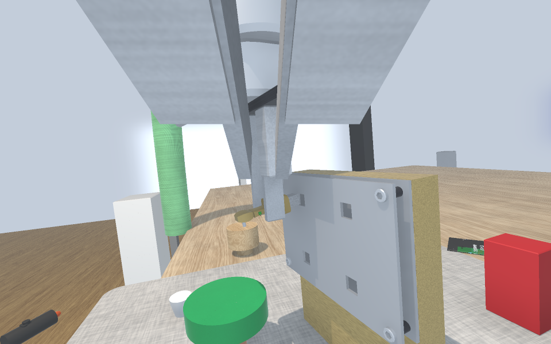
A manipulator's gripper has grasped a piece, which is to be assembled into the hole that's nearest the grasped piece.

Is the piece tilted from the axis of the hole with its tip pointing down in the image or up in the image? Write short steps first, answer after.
Tip at [296, 198]
30 mm back along its center line: [258, 211]
If it were straight, that would be at [257, 205]
The difference has a component of 5.2 px down in the image
At about 1.5 px/mm, that's 5.2 / 1.5 = 3.5 mm
Its rear end leans asin(3.5 / 30) = 7° that way, so its tip points up in the image
So: up
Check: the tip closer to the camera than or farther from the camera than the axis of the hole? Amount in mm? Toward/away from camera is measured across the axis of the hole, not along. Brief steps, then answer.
Tip at [296, 198], hole at [301, 199]
Gap along the axis ≈ 0.9 mm
Pushed straight in, it lands at [297, 198]
Its miss has a component of 3.7 px farther from the camera
Scale that way ≈ 0.71 px/mm
Offset = 3.7 / 0.71 = 5.2 mm
So: farther, 5.2 mm
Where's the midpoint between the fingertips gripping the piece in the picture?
[268, 217]
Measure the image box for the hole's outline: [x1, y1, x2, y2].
[297, 193, 305, 206]
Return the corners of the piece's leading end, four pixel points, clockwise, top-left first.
[292, 193], [297, 194], [299, 204], [294, 202]
